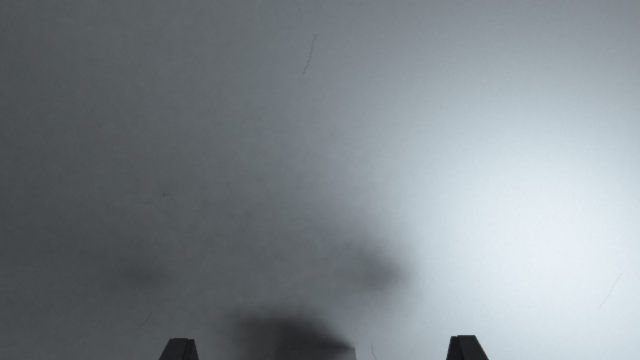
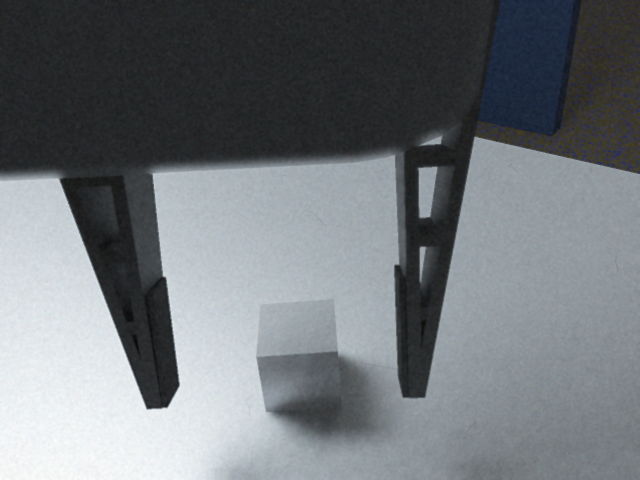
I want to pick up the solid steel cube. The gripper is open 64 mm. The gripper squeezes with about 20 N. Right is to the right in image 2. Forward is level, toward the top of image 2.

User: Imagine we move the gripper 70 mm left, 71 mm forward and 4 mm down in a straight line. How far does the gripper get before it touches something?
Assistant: About 25 mm
